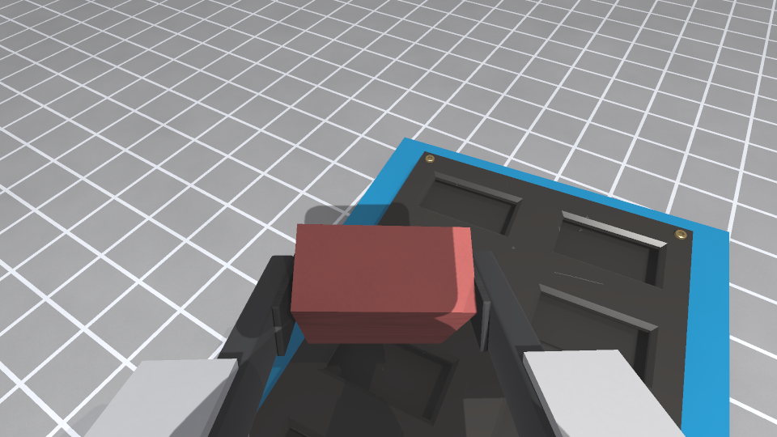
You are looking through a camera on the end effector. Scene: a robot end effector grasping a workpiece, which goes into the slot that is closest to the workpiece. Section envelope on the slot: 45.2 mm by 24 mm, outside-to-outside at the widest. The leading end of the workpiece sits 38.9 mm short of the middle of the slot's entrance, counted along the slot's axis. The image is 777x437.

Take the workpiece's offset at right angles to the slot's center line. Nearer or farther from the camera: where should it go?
nearer

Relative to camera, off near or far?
Far

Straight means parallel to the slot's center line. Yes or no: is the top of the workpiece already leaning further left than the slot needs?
no

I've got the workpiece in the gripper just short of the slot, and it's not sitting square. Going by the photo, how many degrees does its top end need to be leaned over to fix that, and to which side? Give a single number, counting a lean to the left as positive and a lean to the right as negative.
4°

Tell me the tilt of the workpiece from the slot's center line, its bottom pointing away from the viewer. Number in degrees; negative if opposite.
+17

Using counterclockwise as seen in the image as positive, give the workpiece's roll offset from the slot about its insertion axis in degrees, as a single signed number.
27

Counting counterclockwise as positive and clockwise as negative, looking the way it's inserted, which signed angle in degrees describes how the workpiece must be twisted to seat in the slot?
-27°

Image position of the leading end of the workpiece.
(375, 310)

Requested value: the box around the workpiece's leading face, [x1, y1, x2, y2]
[308, 278, 440, 343]

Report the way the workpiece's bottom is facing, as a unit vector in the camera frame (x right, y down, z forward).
[-0.08, 0.40, 0.91]

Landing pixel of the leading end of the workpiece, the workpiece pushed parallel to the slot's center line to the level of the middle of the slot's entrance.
(378, 360)
